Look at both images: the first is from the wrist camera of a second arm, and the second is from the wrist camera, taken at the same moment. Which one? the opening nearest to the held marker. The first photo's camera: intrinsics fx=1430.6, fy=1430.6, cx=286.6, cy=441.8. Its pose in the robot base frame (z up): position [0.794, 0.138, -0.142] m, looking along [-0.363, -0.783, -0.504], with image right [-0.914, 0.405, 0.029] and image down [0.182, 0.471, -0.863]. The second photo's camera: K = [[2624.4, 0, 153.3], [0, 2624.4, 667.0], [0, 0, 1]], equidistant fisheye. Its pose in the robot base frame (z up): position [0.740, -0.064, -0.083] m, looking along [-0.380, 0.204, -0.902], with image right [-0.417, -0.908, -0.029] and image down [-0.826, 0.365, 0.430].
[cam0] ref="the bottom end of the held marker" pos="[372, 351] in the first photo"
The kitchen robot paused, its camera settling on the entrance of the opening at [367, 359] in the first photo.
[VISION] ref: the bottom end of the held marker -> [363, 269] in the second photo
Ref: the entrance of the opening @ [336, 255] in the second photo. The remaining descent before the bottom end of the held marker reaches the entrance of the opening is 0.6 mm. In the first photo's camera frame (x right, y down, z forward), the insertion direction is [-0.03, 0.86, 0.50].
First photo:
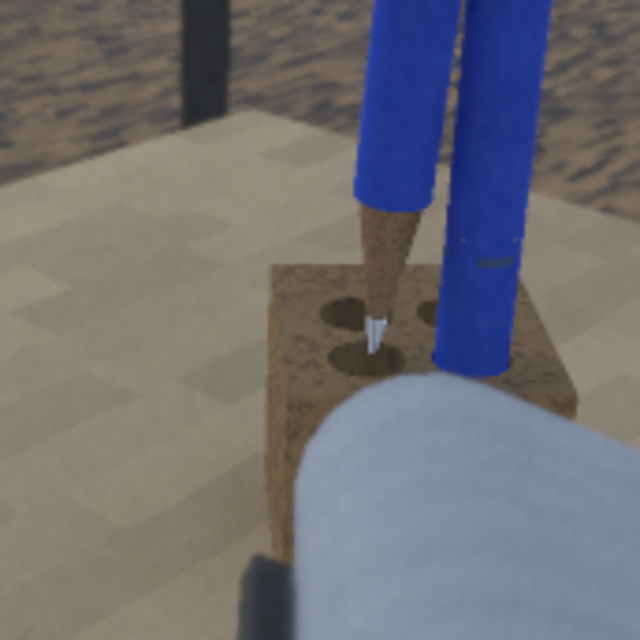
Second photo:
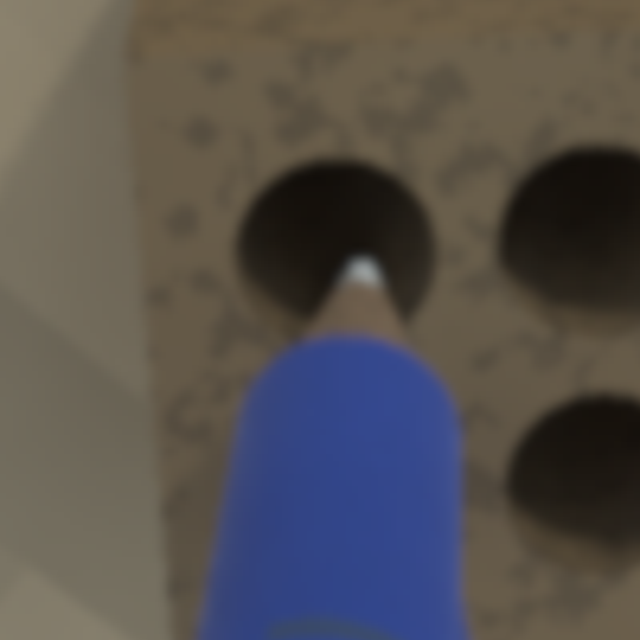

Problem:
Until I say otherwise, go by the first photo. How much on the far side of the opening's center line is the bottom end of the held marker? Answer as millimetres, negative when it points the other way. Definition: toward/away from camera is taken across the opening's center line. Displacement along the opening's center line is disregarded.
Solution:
1.8

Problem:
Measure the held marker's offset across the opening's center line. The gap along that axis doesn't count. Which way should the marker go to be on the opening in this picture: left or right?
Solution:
left

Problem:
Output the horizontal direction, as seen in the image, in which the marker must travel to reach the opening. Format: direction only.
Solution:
left

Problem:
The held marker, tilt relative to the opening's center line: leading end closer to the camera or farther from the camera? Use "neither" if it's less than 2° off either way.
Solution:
farther

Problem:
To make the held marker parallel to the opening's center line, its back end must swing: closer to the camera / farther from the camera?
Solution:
farther
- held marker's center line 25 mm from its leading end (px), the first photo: [390, 215]
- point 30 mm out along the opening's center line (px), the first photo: [378, 187]
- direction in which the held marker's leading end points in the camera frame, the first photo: [-0.08, 0.82, 0.56]
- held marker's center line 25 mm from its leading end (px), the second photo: [350, 415]
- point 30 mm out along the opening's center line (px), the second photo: [355, 408]
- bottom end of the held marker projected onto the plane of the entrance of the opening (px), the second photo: [362, 267]
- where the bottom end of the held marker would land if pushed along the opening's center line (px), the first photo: [372, 354]

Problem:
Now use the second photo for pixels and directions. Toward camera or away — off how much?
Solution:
1.1 mm away from the camera.

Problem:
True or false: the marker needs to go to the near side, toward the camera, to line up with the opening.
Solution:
True
